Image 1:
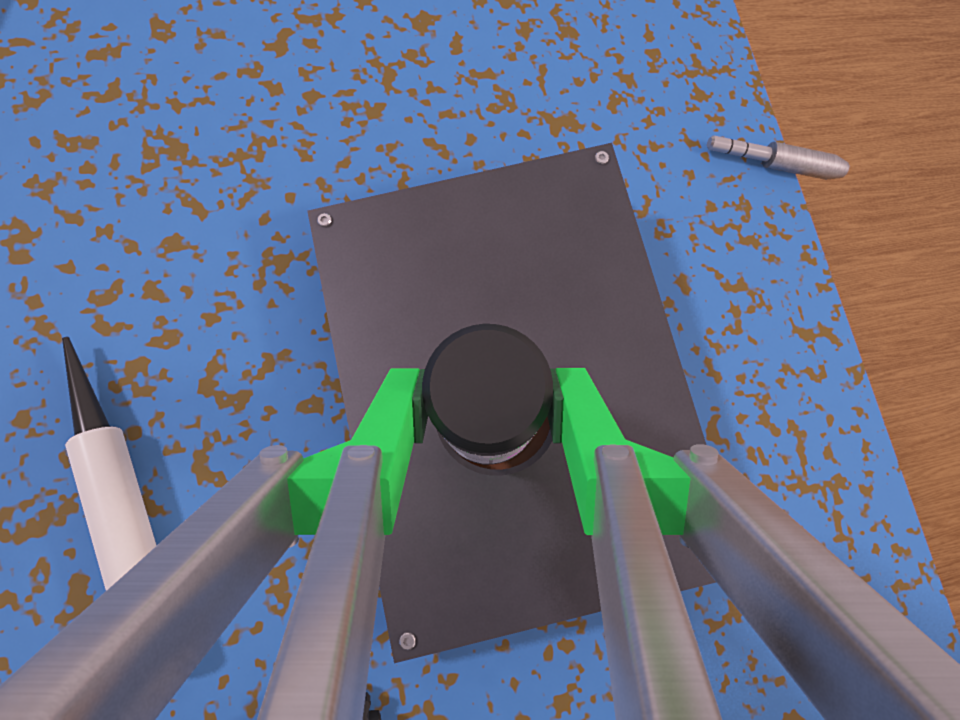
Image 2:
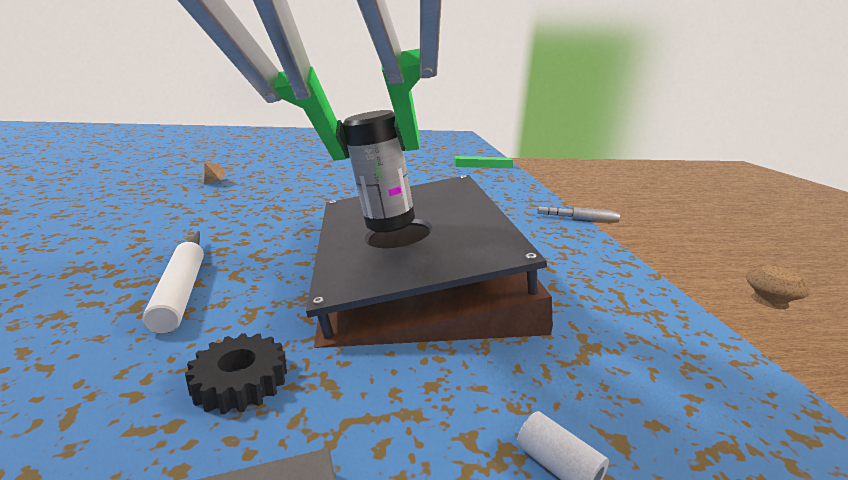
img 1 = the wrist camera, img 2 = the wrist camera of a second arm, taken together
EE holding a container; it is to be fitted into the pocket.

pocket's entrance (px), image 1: (496, 412)
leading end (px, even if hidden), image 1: (488, 418)
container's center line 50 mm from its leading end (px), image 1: (487, 394)
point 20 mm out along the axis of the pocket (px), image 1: (497, 404)
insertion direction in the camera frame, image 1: [0.01, 0.21, 0.98]
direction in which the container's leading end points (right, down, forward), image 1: [0.02, 0.21, 0.98]
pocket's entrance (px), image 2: (398, 232)
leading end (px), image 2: (391, 223)
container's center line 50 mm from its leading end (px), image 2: (373, 139)
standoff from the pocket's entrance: 8 mm
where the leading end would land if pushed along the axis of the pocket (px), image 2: (393, 235)
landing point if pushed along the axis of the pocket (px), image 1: (488, 421)
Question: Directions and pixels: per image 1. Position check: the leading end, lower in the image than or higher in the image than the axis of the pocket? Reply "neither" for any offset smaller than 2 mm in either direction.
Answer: lower
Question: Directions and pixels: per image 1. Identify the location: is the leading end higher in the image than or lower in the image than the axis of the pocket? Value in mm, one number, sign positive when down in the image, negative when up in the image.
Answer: 3
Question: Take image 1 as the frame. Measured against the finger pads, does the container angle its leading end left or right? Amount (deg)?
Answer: right, 0.2 degrees
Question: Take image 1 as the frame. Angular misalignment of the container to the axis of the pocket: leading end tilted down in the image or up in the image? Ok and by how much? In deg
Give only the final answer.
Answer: down, 0.1 degrees
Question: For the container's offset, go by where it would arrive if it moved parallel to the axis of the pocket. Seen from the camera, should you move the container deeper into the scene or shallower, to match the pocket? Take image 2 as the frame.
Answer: Deeper
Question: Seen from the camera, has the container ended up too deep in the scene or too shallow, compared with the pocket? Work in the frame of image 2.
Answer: Too shallow
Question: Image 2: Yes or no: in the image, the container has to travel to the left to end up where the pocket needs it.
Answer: No
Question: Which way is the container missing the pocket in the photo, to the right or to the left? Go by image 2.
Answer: It's missing it to the left.
